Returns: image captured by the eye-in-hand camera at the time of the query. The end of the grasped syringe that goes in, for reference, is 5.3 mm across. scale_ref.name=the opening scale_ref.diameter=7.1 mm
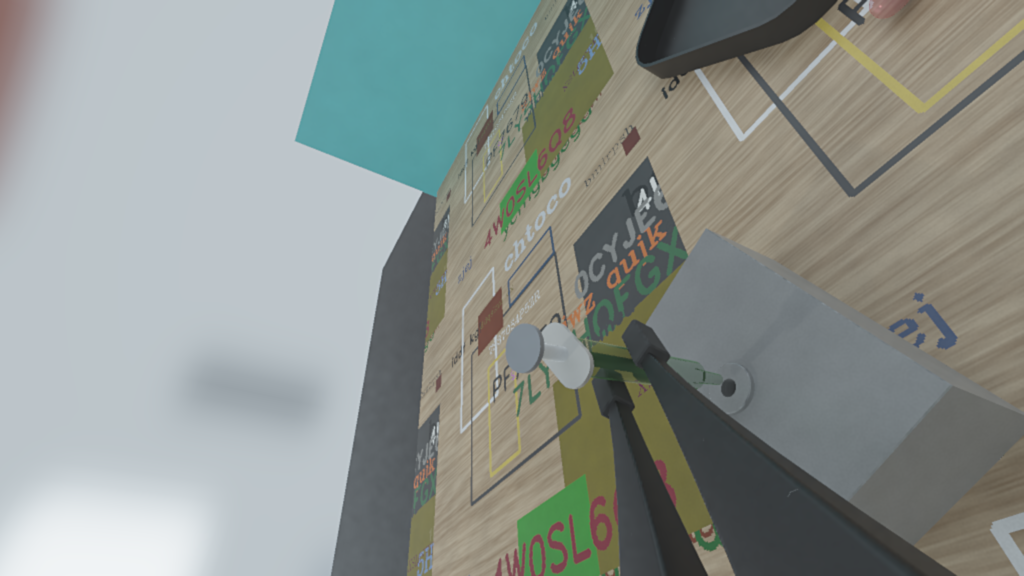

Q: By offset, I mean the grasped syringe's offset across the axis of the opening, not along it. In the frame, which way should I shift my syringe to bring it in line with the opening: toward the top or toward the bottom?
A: bottom

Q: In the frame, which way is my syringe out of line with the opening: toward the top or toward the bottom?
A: top

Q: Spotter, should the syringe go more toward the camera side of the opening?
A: Yes

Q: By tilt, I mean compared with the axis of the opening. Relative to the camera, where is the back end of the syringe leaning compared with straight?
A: Toward the camera

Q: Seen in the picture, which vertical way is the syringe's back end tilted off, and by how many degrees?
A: Down, 4.2°
